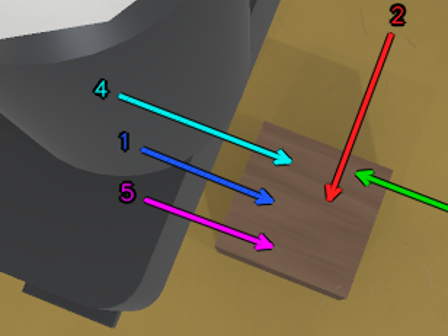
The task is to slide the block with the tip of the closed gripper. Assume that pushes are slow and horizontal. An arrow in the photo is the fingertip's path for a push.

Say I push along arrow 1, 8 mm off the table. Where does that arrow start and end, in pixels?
From [143, 149] to [270, 200]

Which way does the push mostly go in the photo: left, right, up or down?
right

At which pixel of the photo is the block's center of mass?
[302, 212]

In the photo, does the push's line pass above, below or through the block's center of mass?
Through it

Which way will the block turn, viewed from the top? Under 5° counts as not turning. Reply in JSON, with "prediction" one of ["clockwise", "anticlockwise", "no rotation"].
{"prediction": "no rotation"}
